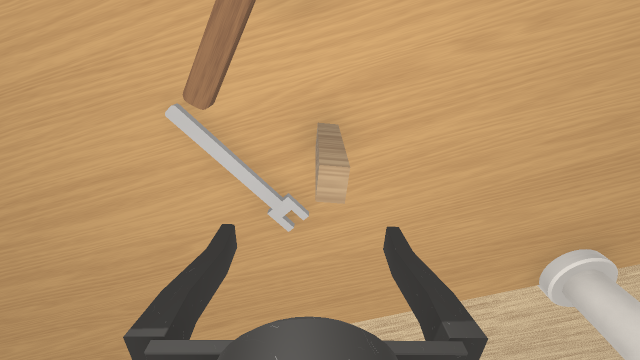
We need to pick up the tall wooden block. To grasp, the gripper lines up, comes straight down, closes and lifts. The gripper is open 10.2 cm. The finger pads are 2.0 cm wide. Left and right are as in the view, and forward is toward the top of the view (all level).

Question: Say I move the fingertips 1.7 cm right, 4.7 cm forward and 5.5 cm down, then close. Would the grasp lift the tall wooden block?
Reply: Yes
